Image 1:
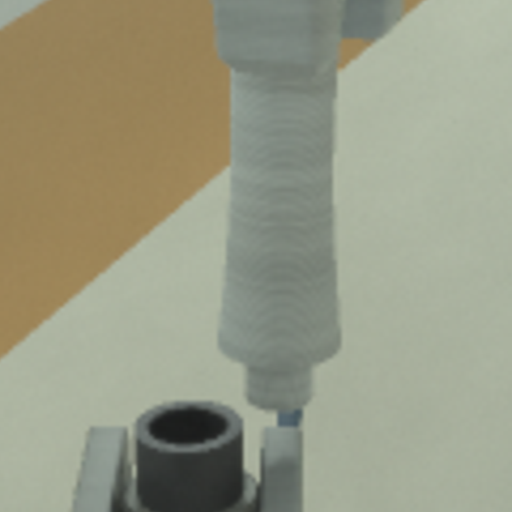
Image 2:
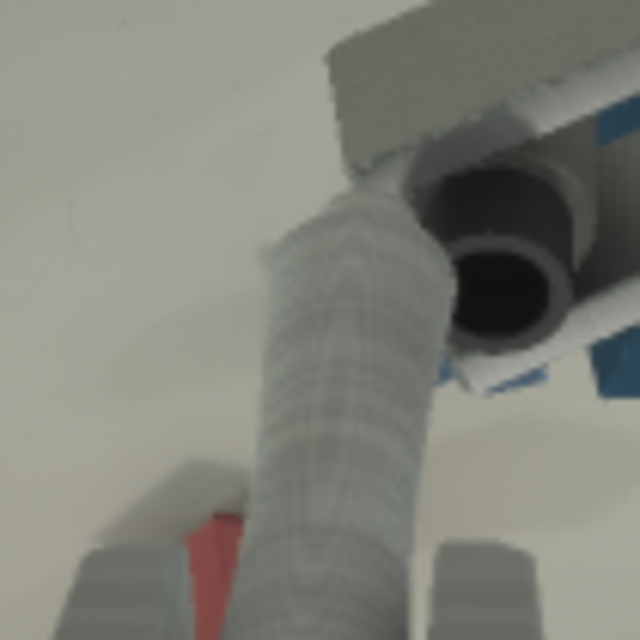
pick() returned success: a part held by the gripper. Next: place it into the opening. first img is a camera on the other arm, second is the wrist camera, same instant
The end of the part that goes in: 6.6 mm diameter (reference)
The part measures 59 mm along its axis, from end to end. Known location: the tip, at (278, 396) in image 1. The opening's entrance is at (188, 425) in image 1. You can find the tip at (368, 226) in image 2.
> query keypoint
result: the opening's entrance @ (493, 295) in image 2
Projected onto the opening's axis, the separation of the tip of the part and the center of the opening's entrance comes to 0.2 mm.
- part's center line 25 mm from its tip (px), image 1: (282, 146)
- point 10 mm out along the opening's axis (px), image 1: (184, 325)
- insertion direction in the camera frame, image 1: [0.01, 0.95, 0.32]
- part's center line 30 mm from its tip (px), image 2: (323, 578)
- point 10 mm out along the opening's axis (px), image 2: (487, 405)
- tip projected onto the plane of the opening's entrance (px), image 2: (368, 224)
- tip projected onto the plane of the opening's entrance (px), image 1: (278, 399)
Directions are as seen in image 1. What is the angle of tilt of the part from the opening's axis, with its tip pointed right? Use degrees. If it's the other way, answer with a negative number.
-1
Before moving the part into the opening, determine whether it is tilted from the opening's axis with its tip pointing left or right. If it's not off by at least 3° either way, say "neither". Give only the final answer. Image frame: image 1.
neither
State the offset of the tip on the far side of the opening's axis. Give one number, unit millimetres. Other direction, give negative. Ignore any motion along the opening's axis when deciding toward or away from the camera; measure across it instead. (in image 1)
4.6
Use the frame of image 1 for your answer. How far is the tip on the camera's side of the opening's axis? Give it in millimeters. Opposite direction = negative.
-4.6
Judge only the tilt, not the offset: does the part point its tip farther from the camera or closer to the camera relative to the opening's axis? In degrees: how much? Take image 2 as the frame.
farther, 2°
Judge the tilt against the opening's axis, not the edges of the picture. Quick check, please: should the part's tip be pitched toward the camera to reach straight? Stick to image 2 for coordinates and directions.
Yes
